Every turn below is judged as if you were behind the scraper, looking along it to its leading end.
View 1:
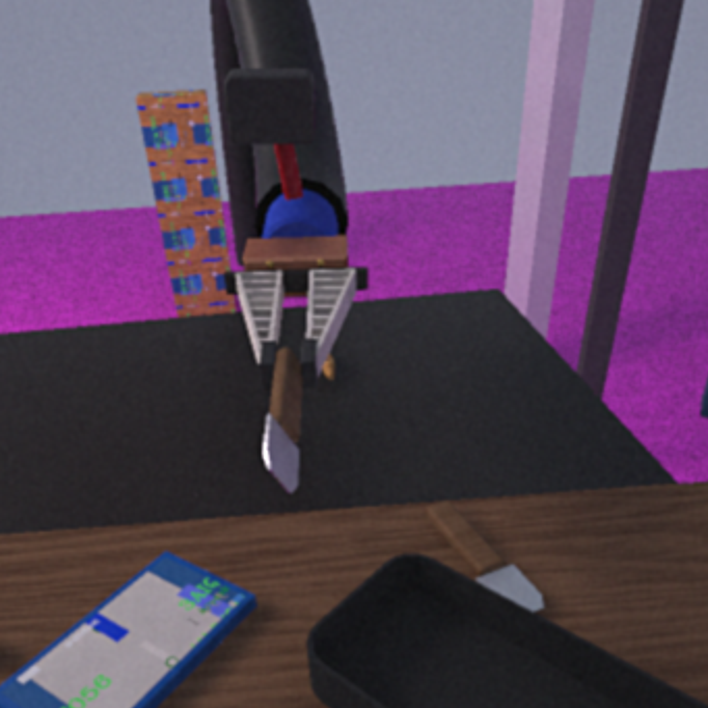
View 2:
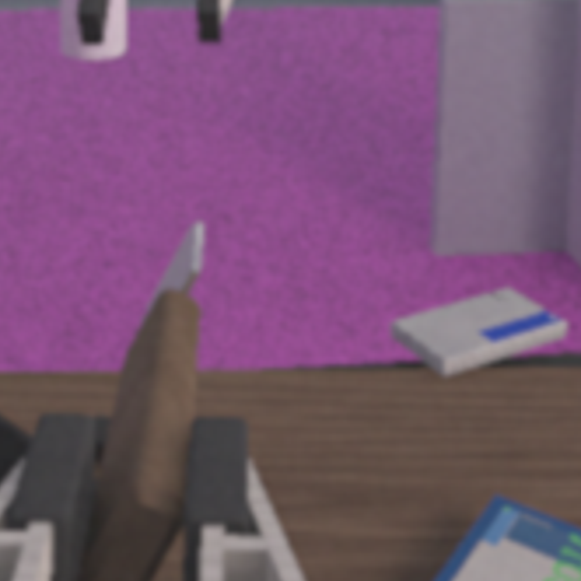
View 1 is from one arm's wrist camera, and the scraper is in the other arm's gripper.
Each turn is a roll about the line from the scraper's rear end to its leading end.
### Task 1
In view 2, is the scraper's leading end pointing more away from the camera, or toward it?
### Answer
away

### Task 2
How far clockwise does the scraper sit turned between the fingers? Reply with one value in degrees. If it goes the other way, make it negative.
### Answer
27

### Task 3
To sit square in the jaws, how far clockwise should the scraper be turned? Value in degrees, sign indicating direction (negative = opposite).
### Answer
-27
